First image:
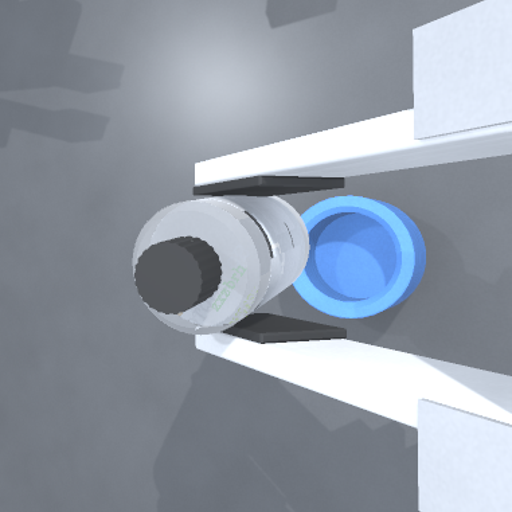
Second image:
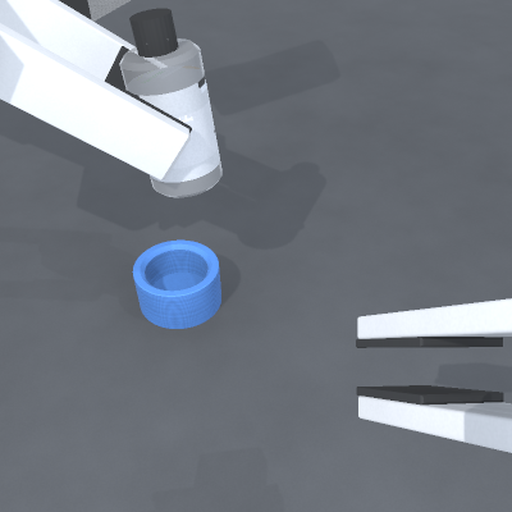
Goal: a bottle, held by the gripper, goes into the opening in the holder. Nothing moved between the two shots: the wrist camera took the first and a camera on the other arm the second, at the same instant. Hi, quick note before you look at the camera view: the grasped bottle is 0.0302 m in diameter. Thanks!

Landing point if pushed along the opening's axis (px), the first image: (312, 242)
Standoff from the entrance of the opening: 50.4 mm
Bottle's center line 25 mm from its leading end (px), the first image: (230, 253)
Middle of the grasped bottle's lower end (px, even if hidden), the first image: (257, 243)
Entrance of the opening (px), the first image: (345, 257)
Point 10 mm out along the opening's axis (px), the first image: (337, 257)

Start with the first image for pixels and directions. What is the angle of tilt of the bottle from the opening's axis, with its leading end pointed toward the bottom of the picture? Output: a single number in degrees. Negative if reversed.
-6

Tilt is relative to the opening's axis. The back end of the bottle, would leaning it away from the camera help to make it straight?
Yes

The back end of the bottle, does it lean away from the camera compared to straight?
No
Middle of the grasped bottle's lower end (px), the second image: (188, 182)
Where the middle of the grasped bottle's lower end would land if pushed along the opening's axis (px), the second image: (199, 271)
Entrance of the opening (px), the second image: (175, 266)

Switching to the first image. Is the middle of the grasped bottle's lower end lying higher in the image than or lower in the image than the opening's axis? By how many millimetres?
5.9 mm higher
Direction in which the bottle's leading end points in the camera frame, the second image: [0.14, 0.73, 0.67]
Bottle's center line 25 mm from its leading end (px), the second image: (175, 124)
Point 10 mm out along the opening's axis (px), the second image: (173, 250)

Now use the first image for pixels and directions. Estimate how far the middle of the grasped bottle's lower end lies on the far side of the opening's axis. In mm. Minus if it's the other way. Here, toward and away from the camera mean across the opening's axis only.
11.0
